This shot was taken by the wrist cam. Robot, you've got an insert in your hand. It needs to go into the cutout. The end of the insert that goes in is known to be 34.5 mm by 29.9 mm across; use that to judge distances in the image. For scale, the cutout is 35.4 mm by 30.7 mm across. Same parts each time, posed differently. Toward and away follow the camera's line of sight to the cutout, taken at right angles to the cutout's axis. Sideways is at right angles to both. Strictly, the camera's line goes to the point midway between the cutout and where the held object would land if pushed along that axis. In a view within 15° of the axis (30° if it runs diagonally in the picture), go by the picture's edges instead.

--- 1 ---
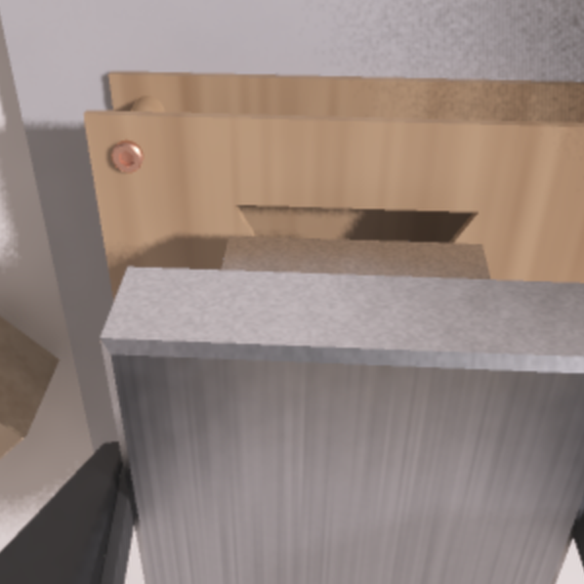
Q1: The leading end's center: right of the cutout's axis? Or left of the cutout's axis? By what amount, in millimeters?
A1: 0 mm
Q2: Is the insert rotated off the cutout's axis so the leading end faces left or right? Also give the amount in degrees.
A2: 0 degrees
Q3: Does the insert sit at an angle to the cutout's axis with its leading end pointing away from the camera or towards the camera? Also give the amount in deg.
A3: 0 degrees

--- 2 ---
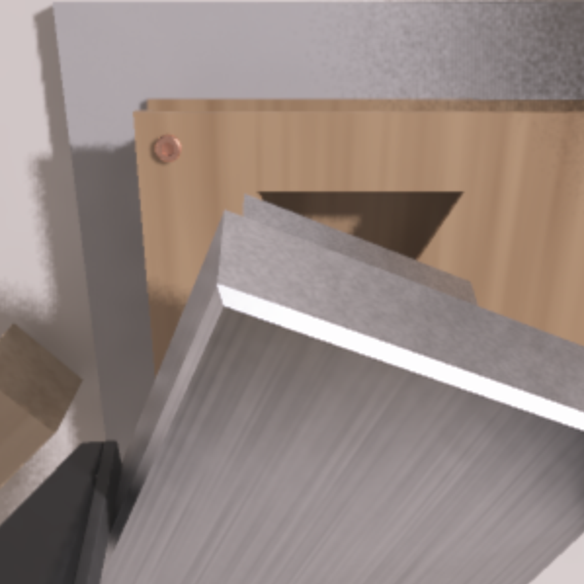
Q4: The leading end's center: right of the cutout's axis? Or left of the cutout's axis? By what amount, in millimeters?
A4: Left, 6 mm
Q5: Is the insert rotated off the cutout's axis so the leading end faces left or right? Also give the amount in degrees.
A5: Right, 3 degrees
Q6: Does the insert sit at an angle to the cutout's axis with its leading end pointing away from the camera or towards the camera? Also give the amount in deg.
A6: Towards, 14 degrees

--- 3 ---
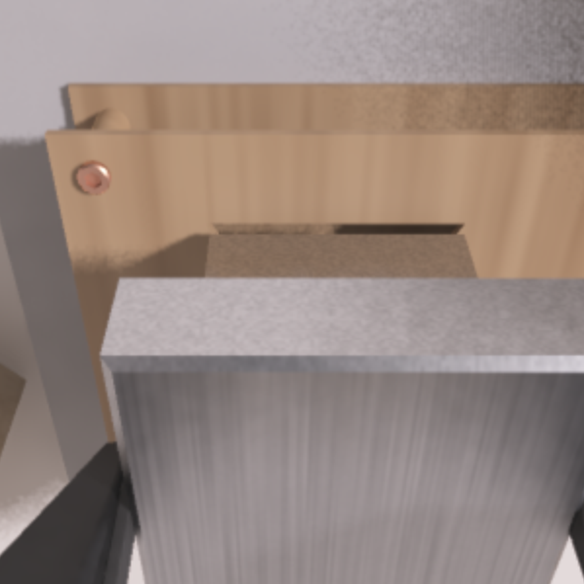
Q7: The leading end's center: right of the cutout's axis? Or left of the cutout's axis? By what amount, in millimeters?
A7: 0 mm
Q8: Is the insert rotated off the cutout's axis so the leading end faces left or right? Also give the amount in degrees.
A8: 0 degrees
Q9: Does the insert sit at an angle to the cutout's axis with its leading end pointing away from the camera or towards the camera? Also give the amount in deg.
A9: 0 degrees

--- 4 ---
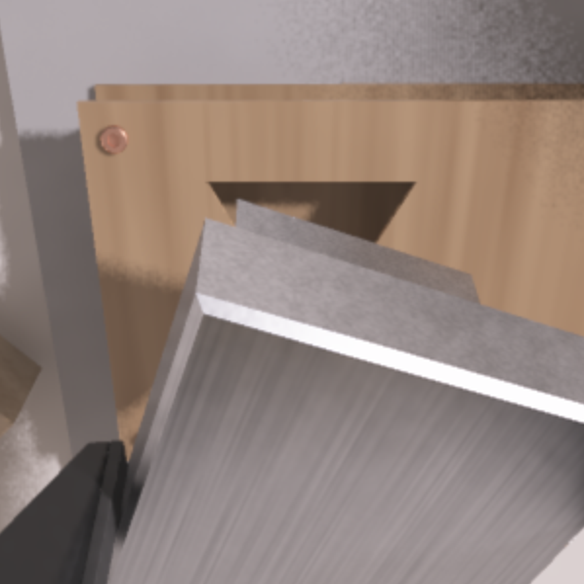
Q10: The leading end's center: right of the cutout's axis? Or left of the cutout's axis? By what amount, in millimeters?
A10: Right, 2 mm
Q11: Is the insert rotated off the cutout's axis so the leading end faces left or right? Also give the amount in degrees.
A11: Right, 2 degrees
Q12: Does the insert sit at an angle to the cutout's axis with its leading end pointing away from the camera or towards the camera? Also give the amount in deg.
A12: Towards, 11 degrees

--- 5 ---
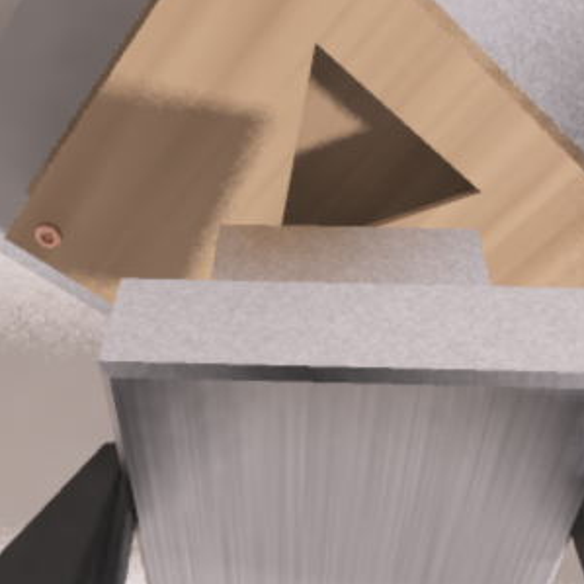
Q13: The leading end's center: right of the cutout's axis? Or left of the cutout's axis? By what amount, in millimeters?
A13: Left, 4 mm
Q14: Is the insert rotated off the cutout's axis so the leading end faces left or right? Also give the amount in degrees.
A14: Right, 2 degrees
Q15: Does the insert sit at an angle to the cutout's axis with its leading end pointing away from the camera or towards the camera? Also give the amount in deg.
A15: Towards, 2 degrees

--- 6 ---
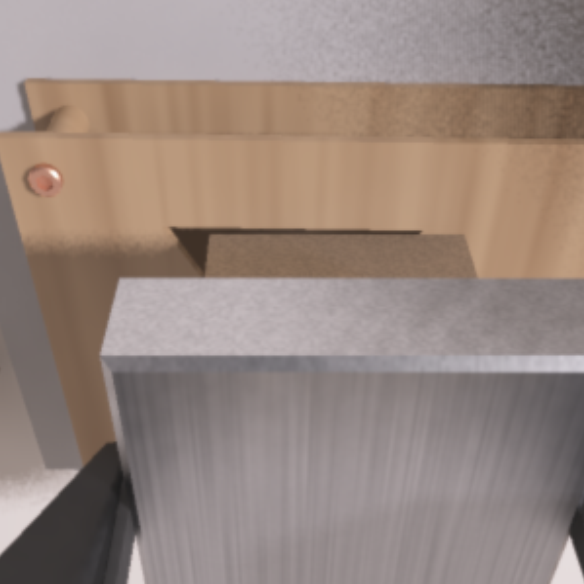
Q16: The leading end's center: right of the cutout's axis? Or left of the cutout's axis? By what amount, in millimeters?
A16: Right, 6 mm
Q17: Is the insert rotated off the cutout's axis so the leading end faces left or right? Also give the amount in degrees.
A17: Left, 2 degrees
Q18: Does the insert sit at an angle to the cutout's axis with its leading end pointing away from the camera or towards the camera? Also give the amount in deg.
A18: Away, 3 degrees

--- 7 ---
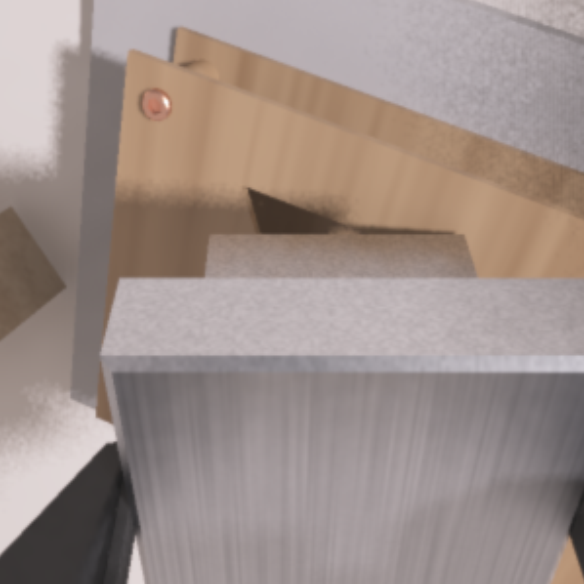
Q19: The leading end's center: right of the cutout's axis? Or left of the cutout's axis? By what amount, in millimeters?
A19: Right, 1 mm
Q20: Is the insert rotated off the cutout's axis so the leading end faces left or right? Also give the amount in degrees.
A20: Left, 21 degrees

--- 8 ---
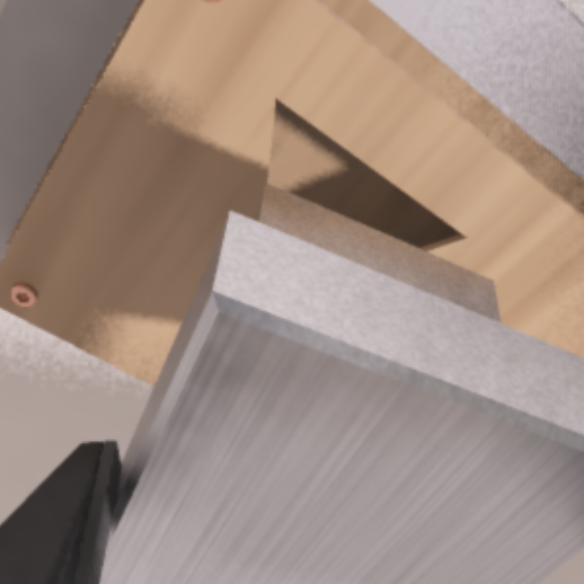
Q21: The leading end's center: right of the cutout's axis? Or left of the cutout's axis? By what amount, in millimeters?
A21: Right, 2 mm
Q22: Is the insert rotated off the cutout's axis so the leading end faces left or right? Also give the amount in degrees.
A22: Right, 2 degrees
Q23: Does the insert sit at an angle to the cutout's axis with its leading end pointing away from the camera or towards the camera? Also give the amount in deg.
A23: Away, 1 degree
